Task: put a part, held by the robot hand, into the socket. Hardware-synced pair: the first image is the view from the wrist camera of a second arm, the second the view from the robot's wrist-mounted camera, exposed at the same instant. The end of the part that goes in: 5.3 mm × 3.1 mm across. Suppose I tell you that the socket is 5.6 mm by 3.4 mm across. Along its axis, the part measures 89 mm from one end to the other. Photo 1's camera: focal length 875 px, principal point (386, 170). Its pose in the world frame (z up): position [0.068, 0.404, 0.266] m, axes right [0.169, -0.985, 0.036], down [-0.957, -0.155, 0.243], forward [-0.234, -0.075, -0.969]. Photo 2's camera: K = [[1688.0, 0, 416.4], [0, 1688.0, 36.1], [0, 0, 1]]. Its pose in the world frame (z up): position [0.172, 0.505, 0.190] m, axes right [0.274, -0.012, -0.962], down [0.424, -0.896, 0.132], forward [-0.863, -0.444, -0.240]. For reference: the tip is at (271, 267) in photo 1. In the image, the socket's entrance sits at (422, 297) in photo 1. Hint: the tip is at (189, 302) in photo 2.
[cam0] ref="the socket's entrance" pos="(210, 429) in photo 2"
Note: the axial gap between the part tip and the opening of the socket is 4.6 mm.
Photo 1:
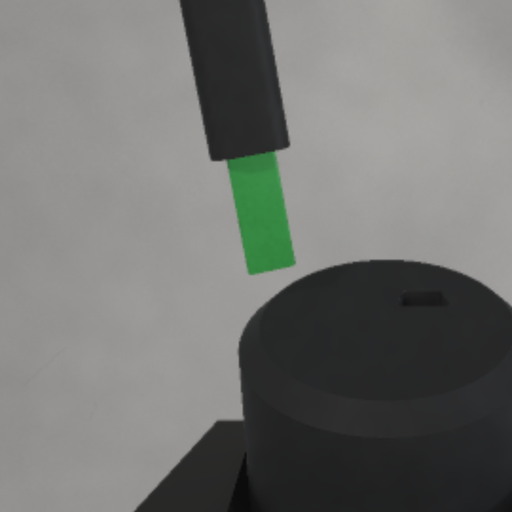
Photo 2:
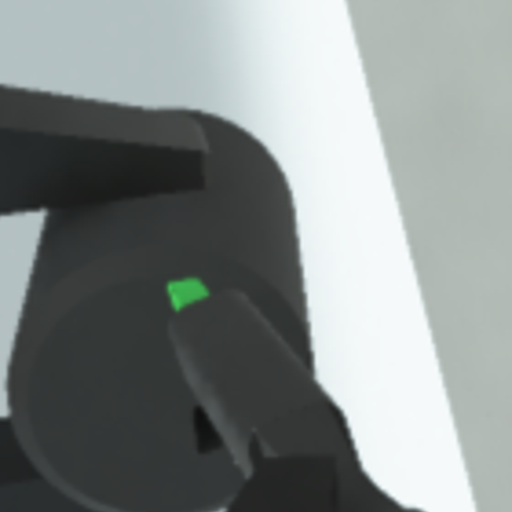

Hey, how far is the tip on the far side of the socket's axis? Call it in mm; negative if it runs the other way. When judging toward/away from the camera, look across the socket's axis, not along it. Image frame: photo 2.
-16.7
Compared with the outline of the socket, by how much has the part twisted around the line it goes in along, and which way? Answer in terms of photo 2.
Anticlockwise, 14°.
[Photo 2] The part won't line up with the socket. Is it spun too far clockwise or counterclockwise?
It's spun 14° too far counterclockwise.
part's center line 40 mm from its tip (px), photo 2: (288, 438)
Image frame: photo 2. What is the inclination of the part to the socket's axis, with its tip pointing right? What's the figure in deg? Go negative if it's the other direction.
-11
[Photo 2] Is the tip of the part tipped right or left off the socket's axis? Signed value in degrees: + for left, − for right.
+11
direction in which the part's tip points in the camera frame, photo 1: [0.15, 0.97, 0.19]
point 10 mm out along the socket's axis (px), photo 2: (210, 480)
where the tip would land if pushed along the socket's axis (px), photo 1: (273, 302)
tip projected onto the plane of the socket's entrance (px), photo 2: (190, 282)
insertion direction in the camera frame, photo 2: [-0.12, -0.28, 0.95]
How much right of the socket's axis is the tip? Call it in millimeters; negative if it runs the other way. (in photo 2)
-2.3
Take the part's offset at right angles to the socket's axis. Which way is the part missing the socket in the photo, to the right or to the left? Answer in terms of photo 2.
It's missing it to the left.
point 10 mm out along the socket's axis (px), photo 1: (424, 218)
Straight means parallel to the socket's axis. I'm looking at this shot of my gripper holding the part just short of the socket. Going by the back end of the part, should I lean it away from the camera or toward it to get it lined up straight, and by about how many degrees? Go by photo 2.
Away from the camera, 10°
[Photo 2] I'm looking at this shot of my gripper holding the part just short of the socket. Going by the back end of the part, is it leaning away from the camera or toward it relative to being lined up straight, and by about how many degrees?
Toward the camera, 10°
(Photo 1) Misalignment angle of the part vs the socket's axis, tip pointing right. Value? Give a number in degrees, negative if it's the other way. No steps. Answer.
+8
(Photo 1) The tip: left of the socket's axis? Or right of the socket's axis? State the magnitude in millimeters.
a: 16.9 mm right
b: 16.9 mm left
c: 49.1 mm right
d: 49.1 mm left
b
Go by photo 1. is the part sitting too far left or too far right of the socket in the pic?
too far left
